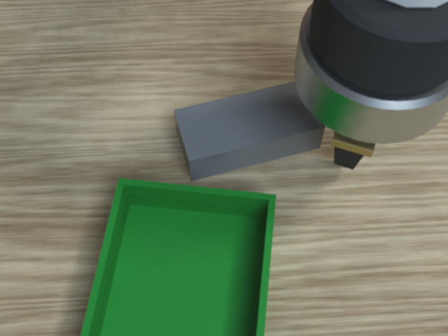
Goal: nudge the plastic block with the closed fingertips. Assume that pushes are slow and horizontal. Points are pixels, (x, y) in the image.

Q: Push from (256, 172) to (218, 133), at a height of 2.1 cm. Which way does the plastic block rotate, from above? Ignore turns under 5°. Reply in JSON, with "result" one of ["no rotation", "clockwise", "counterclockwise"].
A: {"result": "clockwise"}
